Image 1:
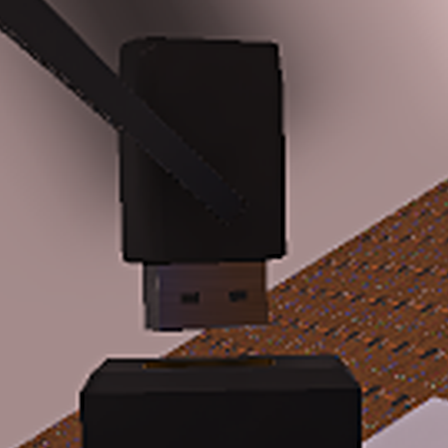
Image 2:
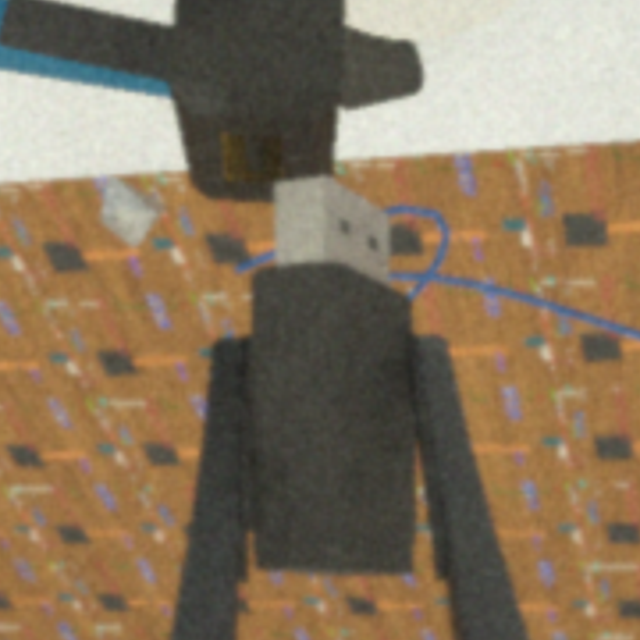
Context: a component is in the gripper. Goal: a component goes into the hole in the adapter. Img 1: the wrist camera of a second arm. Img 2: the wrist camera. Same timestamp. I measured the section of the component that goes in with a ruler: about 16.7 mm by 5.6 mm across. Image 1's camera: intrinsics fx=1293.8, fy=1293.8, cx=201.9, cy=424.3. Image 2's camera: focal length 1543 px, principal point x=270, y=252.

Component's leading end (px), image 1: x=206, y=328
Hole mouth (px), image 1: x=209, y=363
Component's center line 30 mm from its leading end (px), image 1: x=201, y=109
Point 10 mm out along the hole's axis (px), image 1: x=207, y=288
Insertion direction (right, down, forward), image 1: [0.02, 0.98, 0.20]
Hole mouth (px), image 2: x=253, y=160
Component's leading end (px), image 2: x=334, y=197
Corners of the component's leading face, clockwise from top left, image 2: x=275, y=180, x=325, y=173, x=388, y=212, x=341, y=218
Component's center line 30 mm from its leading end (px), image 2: x=336, y=485
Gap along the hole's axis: 0.0037 m
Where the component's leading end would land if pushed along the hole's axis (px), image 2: x=335, y=163
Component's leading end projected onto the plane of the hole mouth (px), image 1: x=207, y=354
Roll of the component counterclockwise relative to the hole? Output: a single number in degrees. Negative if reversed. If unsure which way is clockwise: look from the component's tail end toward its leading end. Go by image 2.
25.6
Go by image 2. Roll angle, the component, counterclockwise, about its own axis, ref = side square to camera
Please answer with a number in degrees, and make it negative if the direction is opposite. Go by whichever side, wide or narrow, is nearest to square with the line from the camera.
23.8
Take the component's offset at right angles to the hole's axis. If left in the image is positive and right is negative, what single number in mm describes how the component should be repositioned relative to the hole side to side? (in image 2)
+8.8 mm
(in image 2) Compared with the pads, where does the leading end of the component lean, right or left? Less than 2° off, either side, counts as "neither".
neither
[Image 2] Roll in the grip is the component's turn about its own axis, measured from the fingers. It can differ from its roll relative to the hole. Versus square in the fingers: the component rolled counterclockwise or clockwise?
Counterclockwise
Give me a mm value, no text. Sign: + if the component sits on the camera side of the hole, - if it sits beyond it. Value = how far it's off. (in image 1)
-8.8
